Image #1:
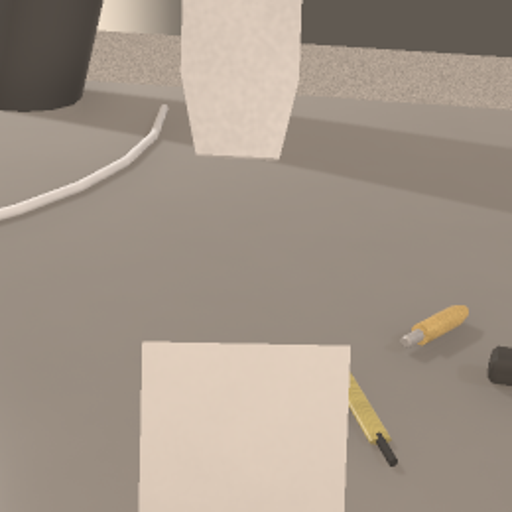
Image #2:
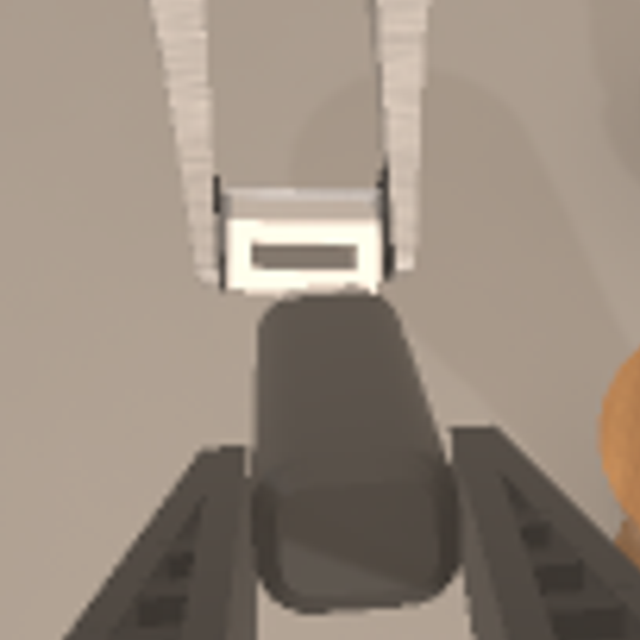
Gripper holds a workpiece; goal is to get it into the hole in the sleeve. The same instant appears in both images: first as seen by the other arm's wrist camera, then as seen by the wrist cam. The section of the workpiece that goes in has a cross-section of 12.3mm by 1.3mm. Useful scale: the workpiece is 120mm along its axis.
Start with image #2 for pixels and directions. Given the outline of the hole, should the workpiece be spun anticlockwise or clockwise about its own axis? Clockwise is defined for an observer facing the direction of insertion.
clockwise

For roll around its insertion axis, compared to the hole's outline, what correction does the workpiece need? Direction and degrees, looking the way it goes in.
Clockwise 7°

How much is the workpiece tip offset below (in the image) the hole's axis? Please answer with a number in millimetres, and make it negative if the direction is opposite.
+1.2

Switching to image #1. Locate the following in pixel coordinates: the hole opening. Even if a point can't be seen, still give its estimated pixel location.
(249, 351)

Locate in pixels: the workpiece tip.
(237, 157)

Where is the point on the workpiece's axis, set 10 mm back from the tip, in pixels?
(240, 58)

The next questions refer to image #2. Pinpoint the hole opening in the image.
(304, 257)

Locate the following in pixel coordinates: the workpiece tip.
(321, 288)

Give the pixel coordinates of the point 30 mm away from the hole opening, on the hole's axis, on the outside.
(307, 291)

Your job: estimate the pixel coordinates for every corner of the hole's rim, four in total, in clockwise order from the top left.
(252, 243), (356, 245), (356, 270), (251, 268)

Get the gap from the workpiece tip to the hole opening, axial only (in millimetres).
20.3 mm

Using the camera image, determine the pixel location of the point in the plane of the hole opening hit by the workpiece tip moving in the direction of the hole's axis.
(318, 265)

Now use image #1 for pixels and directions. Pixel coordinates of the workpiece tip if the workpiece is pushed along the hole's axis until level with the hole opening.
(231, 352)
